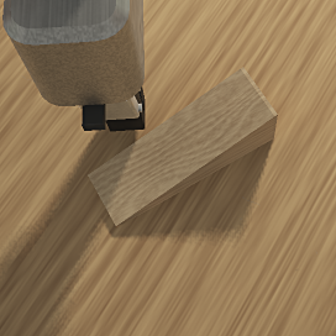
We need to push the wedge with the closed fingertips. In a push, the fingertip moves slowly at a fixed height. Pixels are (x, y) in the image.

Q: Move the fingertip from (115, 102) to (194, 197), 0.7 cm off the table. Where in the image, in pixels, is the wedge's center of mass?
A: (203, 138)

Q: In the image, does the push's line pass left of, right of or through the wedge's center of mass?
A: Left of it

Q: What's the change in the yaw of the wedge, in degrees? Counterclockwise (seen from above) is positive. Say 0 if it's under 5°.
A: 55
